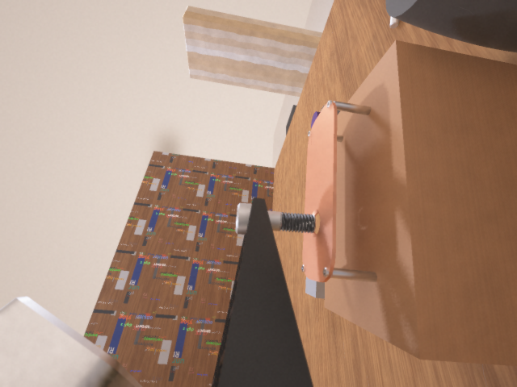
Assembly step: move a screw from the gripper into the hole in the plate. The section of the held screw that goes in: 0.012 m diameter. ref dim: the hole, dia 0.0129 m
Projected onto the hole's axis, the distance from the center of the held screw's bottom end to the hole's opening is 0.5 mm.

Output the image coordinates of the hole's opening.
(314,223)

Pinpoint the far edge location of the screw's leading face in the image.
(310,223)

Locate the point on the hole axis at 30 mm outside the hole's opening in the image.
(265,217)

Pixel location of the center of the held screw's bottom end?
(313,223)

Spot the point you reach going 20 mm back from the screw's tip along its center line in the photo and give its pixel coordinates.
(280,221)

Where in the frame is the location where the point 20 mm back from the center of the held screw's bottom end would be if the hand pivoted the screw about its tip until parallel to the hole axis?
(281,219)

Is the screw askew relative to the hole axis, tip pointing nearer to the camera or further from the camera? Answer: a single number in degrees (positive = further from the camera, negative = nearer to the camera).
-2.9

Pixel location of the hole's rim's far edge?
(311,222)

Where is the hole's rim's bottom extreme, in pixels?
(313,233)

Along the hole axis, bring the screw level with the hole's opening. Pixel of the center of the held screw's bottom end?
(314,223)

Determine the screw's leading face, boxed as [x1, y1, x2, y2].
[310, 214, 316, 233]
